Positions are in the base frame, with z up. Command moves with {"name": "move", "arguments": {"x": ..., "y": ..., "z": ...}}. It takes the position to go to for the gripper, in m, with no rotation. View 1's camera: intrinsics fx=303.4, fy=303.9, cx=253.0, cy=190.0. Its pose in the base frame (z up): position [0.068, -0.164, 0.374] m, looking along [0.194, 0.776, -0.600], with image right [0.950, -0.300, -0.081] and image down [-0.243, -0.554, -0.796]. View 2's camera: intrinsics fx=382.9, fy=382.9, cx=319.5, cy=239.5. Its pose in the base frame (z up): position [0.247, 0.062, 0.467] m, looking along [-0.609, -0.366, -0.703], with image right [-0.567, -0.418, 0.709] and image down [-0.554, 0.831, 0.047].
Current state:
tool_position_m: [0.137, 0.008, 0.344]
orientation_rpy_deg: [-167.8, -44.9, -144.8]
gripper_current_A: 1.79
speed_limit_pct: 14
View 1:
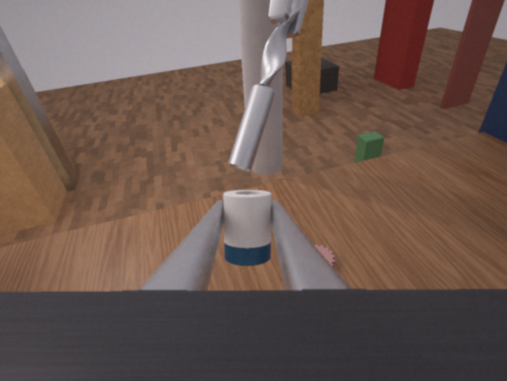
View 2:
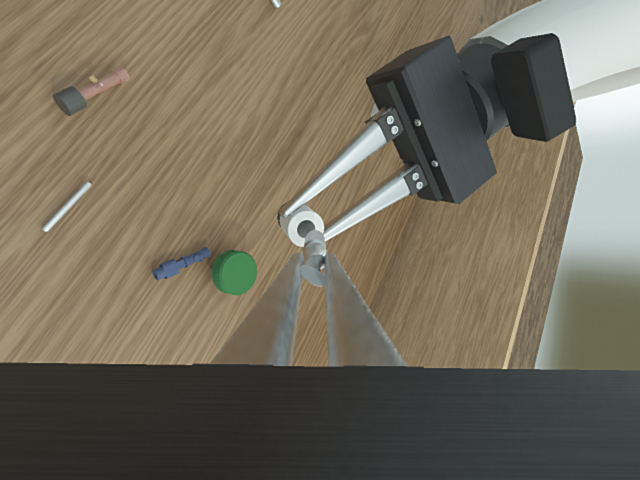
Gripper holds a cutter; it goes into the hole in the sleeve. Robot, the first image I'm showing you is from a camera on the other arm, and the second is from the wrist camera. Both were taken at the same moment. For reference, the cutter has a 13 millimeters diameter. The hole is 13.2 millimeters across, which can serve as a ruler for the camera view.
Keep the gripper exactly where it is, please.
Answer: {"name": "move", "arguments": {"x": 0.137, "y": 0.008, "z": 0.344}}
